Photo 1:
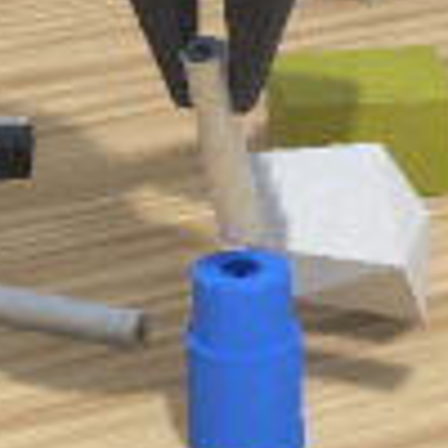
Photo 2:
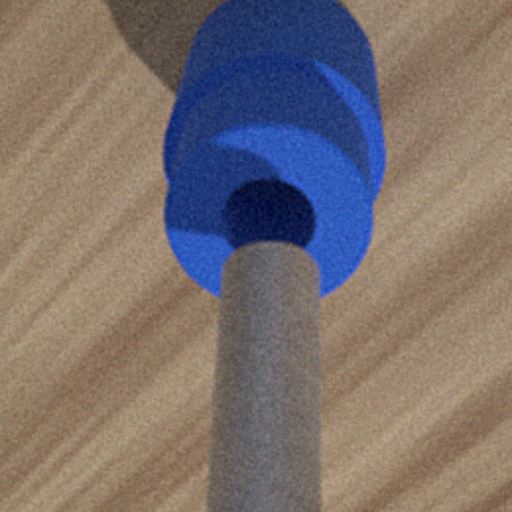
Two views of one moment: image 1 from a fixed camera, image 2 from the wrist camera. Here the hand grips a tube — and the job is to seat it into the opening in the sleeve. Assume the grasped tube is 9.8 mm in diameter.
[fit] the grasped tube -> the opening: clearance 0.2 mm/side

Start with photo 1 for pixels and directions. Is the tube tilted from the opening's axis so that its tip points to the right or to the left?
right
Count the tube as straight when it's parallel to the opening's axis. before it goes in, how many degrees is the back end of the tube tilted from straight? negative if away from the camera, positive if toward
+20°
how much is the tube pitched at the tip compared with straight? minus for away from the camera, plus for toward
-20°
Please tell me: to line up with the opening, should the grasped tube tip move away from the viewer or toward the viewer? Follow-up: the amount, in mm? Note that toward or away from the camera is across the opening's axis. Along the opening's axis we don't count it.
1.2 mm away
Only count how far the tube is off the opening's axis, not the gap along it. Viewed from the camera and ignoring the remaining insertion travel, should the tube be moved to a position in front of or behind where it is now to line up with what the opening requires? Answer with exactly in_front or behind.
behind
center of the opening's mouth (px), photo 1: [240, 267]
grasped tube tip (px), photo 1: [240, 231]
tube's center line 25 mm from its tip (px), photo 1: [223, 146]
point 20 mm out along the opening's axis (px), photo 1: [238, 184]
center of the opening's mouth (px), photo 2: [268, 221]
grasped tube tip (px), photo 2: [270, 274]
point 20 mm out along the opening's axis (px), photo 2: [259, 322]
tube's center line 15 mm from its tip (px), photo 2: [267, 401]
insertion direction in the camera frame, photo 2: [0.04, -0.46, 0.88]
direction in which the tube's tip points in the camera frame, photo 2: [0.02, -0.75, 0.66]
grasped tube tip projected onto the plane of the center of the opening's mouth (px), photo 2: [274, 230]
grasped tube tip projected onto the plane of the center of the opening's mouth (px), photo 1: [241, 269]
